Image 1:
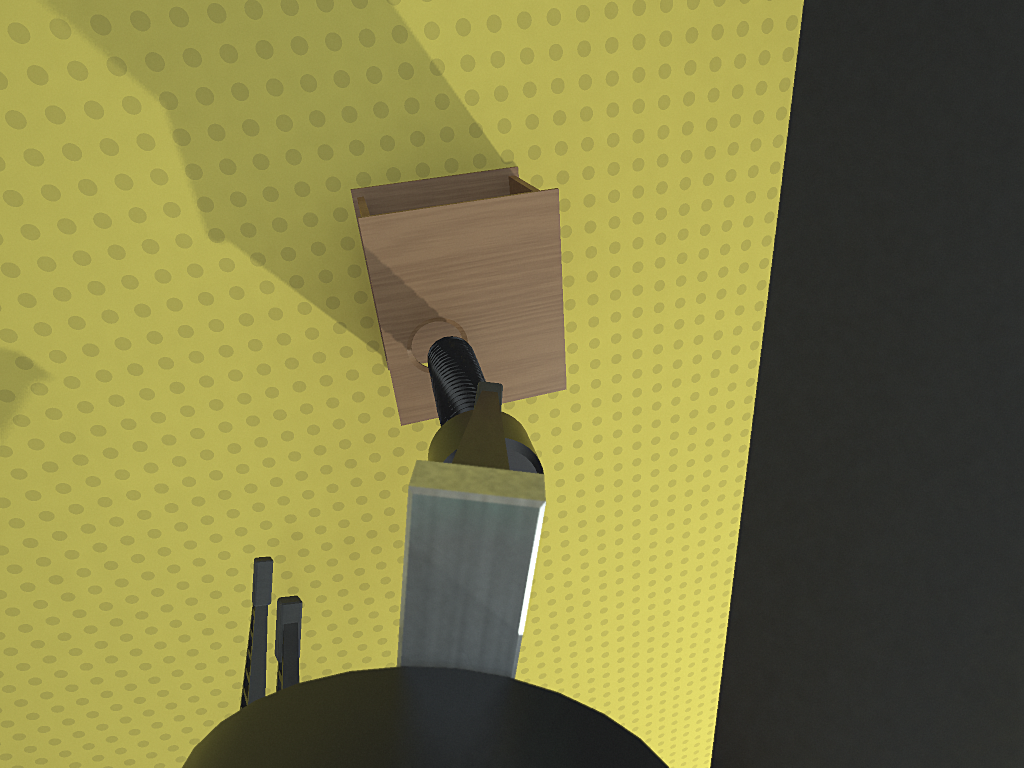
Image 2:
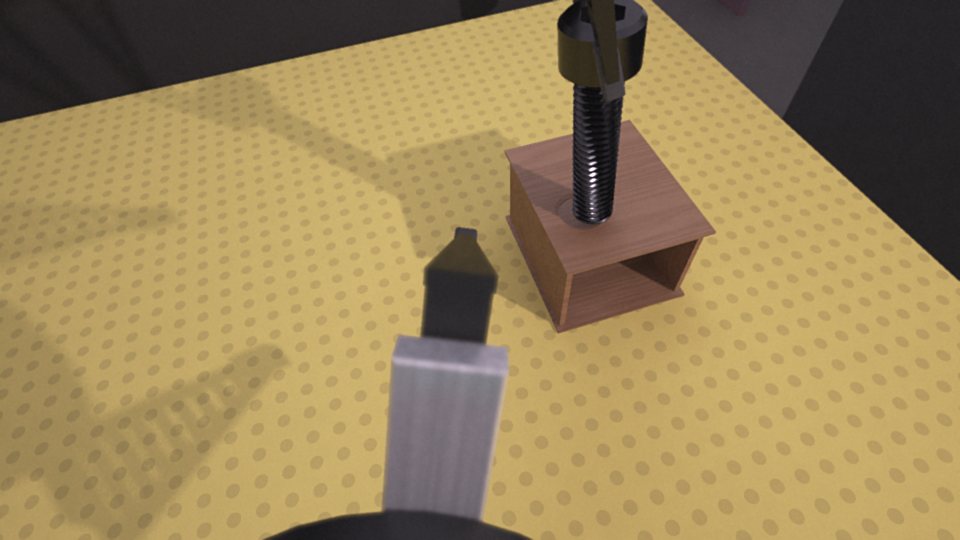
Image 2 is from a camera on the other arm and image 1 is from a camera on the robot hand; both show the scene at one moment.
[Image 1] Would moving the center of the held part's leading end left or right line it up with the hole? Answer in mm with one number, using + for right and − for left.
-3.0

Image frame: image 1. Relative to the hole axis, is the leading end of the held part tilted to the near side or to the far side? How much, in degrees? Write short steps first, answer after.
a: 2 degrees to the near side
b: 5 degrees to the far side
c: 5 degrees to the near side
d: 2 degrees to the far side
Leading end at (450, 357)
50 mm back along its center line: (467, 412)
If it were straight, that would be at (478, 419)
The difference has a component of 10.4 px to the near side
At about 2.44 px/mm, that's 10.4 / 2.44 = 4.3 mm
Its back end leans asin(4.3 / 50) = 5° that way, so its leading end points to the far side
Answer: b

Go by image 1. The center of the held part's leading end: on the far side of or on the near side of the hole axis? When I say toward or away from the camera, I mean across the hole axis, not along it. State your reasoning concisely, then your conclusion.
Image 1: leading end at (450, 357), hole at (437, 346)
Image 2: leading end at (592, 211), hole at (580, 210)
Let g be the gap along the axis, d the offset away from image 1's camera, and s the offset to the right in image 1
s ≈ 3.0 mm
In image 1 it looks 6.3 mm out along the axis: 0.44 g + 0.9 d - 0.01 s = 6.3
In image 2 it looks 0.7 mm out along the axis: 0.68 g - 0.53 d + 0.5 s = 0.7
Solving: g = 3.1 mm, d = 5.5 mm
Answer: far side

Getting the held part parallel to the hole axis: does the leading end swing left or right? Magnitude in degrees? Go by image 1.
left, 3 degrees
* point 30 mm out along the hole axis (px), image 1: (451, 379)
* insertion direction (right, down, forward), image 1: [-0.28, -0.46, 0.84]
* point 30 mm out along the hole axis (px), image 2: (587, 166)
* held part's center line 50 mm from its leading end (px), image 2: (596, 126)
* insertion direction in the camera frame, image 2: [0.05, 0.59, 0.81]
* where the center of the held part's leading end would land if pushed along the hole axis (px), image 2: (591, 215)
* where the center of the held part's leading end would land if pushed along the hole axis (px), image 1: (449, 354)
